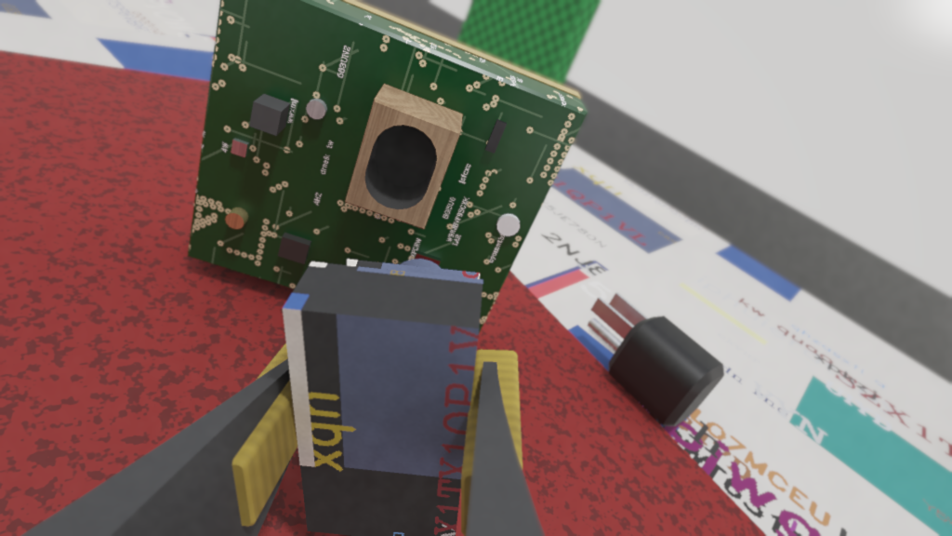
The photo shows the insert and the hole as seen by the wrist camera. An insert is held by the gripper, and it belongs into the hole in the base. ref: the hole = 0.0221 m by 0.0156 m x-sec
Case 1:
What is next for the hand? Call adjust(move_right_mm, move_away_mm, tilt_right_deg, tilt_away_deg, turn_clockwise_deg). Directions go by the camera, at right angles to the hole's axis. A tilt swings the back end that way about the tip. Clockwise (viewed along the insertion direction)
adjust(-11.8, -27.6, 3, 0, 16)

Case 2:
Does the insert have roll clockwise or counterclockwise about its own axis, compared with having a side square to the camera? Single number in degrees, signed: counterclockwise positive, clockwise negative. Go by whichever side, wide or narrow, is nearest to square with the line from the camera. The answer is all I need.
10

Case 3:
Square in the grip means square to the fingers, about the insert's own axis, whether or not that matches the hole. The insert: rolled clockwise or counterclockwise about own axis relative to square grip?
clockwise
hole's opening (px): x=400, y=169
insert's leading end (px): x=420, y=292
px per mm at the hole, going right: 4.2
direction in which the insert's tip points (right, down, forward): [0.05, -0.51, 0.86]
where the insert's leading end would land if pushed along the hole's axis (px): x=423, y=272
